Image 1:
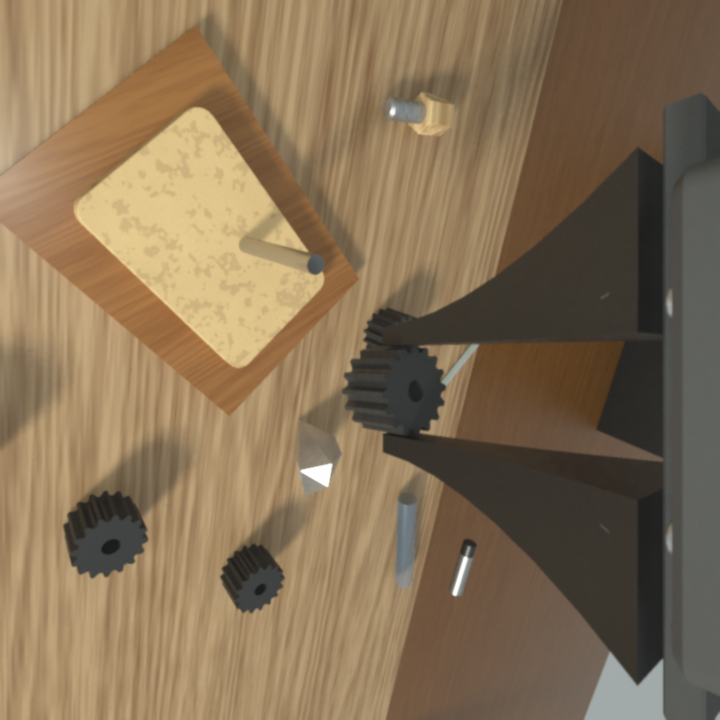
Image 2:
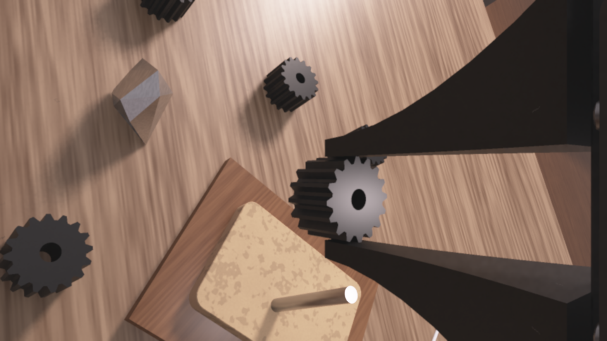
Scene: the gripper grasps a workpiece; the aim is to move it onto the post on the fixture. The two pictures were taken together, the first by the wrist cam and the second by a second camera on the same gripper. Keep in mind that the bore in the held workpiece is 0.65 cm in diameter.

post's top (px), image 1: (315, 264)
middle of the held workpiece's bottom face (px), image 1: (374, 387)
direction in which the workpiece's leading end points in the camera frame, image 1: [-0.64, 0.00, 0.77]
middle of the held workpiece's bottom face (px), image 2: (319, 196)
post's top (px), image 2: (351, 294)
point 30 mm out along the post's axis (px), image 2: (416, 285)
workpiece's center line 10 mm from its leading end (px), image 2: (340, 198)
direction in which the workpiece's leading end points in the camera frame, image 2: [-0.64, 0.00, 0.77]
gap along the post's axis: 14.9 mm
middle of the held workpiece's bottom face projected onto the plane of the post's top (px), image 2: (292, 207)
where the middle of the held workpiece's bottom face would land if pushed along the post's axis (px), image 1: (347, 372)

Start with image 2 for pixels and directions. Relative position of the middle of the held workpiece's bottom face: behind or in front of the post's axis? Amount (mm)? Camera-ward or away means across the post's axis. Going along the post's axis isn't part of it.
in front, 16.8 mm

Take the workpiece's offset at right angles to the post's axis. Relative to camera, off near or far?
Near

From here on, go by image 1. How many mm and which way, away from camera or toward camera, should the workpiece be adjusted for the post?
27.9 mm toward the camera.

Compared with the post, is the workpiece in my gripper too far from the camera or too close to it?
It's too far from the camera.
